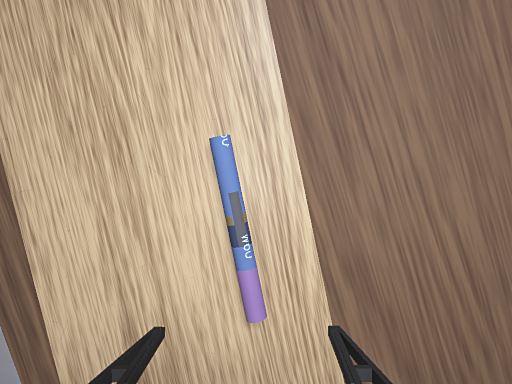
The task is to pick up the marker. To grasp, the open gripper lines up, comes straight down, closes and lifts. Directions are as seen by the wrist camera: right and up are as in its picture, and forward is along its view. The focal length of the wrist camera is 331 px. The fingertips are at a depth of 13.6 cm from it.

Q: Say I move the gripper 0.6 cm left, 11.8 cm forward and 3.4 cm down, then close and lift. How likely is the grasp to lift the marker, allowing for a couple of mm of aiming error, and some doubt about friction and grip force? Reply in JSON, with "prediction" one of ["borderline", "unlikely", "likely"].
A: {"prediction": "likely"}

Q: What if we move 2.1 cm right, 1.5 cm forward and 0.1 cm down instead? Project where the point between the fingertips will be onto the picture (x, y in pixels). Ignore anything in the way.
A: (293, 319)

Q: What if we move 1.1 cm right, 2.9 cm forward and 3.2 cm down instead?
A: (269, 370)

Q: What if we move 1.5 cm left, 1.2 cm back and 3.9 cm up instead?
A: (204, 239)
